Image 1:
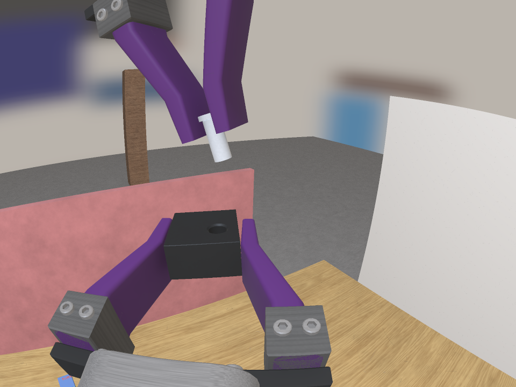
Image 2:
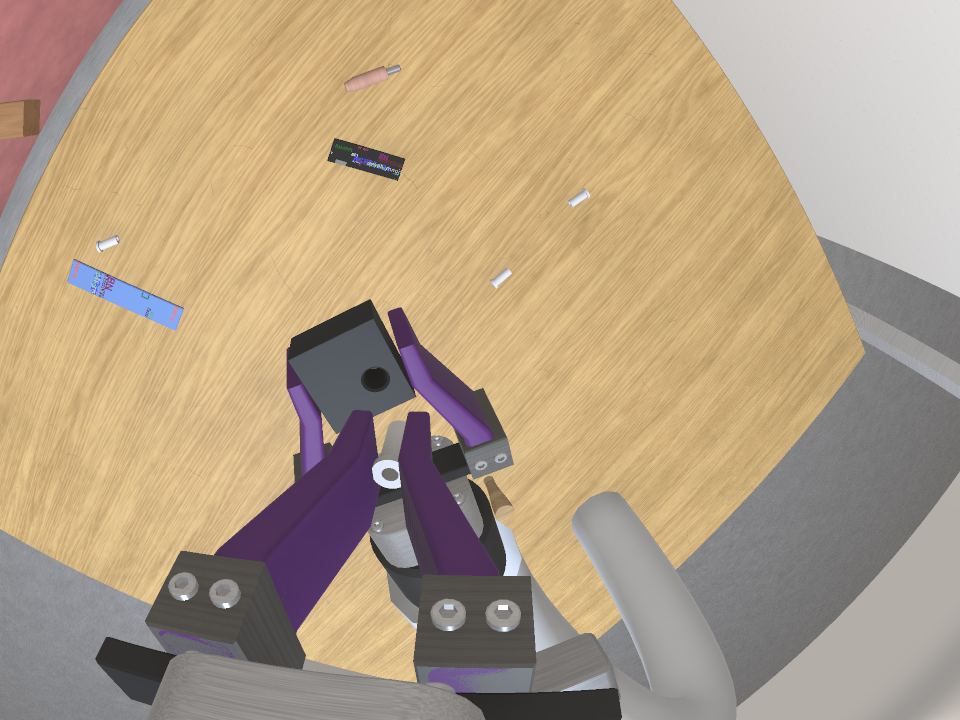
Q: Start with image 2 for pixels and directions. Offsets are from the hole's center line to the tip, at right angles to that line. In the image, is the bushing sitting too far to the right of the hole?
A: Yes

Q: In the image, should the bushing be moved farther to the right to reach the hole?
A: No

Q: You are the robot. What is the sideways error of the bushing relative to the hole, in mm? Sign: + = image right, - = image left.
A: +4.5 mm

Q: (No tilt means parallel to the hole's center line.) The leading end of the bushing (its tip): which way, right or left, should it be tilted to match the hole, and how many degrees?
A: Left, 15°

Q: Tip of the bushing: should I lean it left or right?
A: Left.
